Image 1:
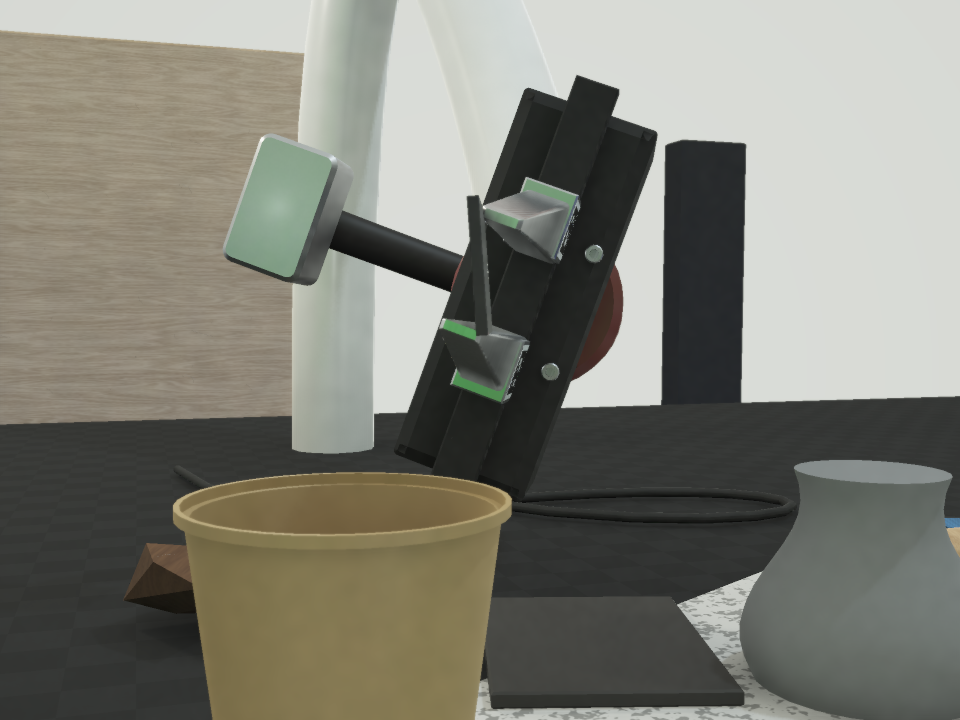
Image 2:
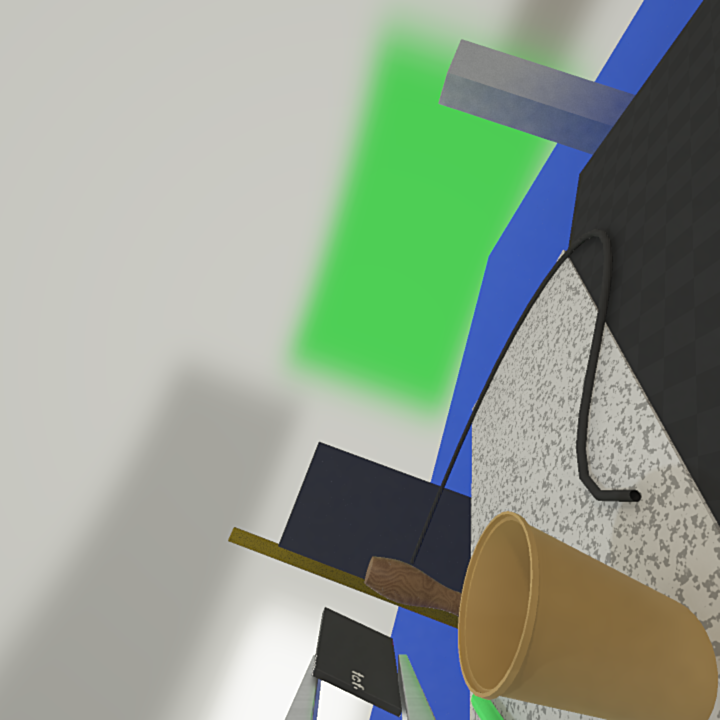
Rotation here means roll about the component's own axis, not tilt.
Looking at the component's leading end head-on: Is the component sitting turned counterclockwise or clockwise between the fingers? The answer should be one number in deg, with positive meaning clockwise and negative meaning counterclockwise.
-24
